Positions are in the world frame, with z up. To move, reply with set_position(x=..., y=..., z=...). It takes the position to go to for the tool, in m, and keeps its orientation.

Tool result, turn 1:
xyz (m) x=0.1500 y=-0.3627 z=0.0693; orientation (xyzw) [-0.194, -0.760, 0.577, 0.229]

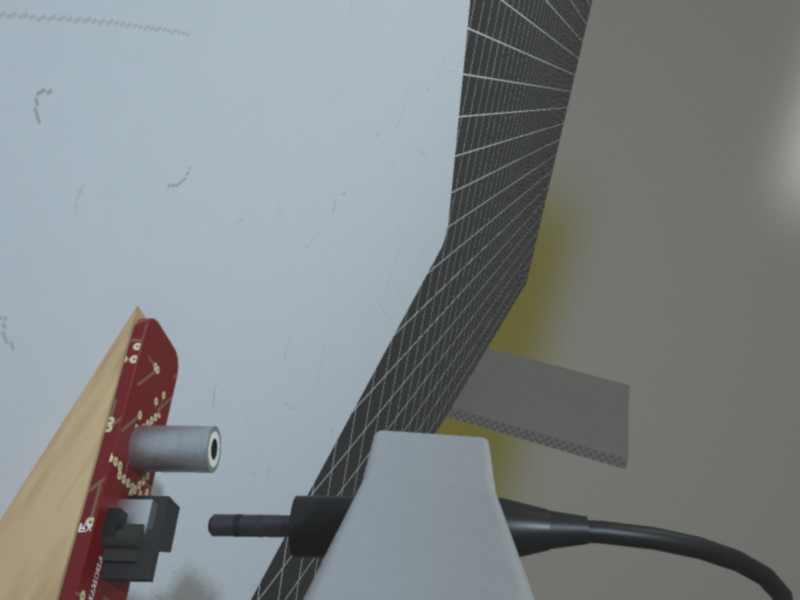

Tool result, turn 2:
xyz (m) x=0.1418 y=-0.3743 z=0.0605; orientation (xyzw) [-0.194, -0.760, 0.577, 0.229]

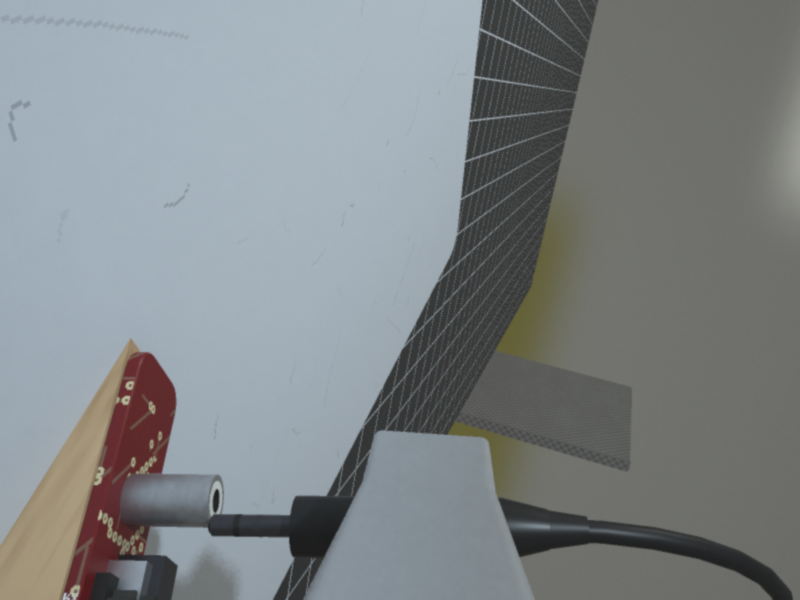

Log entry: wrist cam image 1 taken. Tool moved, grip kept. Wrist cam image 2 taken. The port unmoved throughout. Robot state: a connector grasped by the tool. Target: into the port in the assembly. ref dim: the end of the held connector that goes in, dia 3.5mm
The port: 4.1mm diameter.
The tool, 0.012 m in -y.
set_position(x=0.1418, y=-0.3863, z=0.0605)
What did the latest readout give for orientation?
[-0.194, -0.760, 0.577, 0.229]
